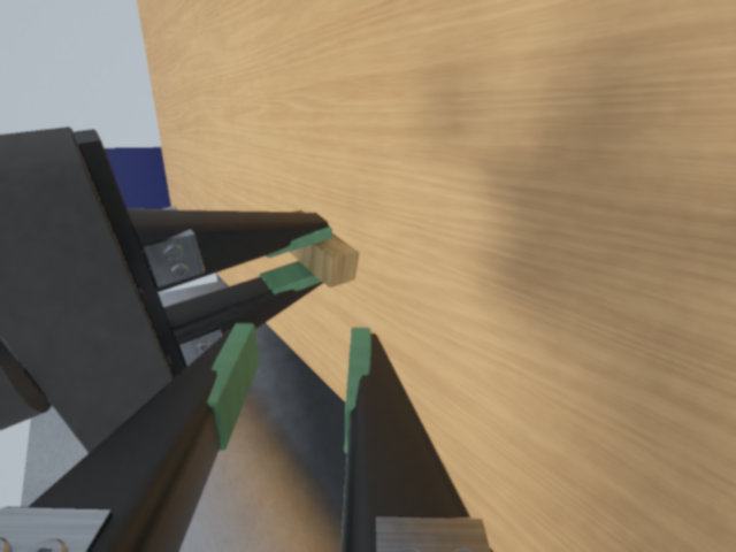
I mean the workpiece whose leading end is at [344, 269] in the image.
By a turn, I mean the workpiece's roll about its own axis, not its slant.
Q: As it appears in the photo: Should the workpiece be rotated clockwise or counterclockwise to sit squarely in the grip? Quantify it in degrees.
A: 8.0 deg counterclockwise
